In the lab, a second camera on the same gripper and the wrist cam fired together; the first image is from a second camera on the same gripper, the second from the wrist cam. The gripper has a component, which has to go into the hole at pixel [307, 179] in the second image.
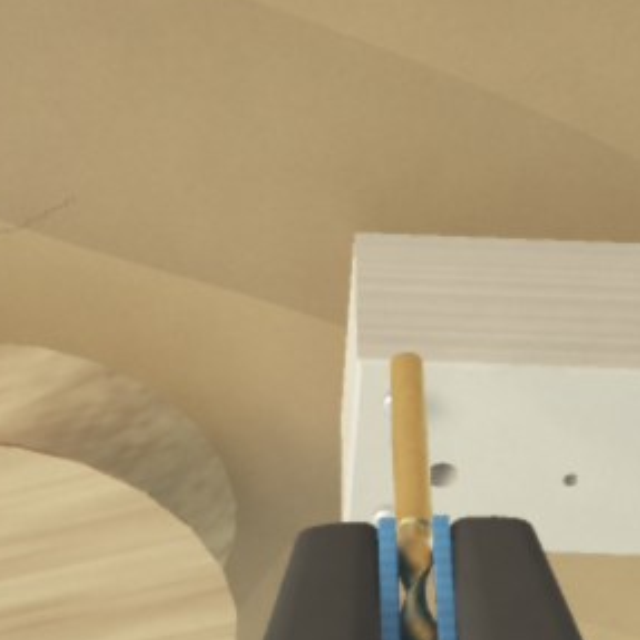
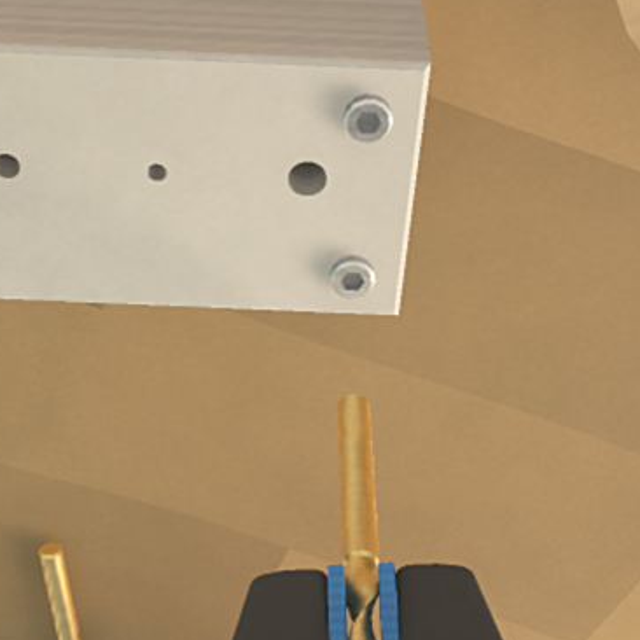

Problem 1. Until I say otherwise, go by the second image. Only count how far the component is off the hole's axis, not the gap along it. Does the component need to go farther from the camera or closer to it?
Closer to the camera, by 23 mm.

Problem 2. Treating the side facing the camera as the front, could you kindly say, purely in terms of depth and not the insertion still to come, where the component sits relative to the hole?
Behind it

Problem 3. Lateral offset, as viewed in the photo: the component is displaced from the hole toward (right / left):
Right

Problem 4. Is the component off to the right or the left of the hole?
It's off to the right.
